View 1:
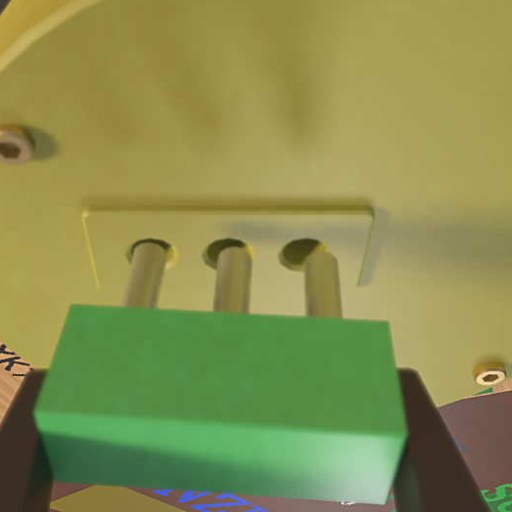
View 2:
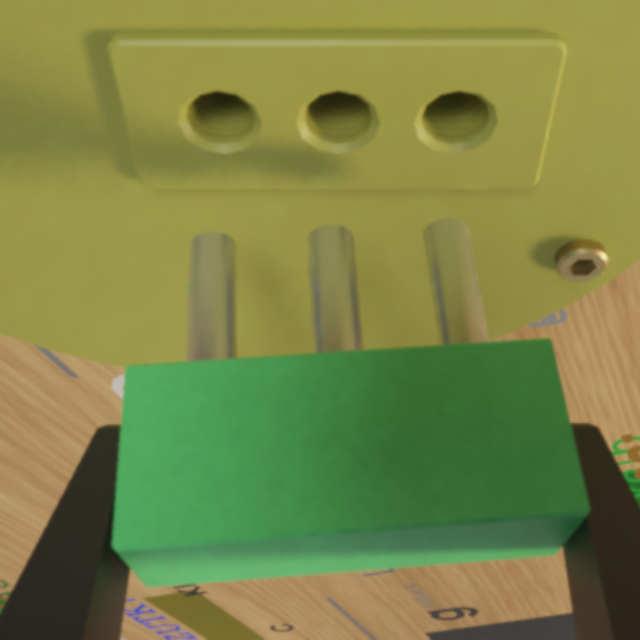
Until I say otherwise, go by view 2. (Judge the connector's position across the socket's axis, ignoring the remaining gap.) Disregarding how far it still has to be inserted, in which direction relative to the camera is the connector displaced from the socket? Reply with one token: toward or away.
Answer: away
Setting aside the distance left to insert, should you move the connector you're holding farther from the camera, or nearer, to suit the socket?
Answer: Nearer
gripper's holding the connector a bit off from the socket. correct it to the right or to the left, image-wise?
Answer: to the right
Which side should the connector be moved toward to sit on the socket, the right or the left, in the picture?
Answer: right
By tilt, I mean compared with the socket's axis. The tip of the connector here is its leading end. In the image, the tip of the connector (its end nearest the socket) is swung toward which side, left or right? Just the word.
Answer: left
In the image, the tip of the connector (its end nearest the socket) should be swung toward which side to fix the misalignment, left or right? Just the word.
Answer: right
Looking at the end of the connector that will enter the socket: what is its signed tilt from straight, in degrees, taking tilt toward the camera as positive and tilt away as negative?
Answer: 9°
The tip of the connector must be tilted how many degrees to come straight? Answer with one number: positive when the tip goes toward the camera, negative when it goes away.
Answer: -9°
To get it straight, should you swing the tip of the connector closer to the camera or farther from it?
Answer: farther
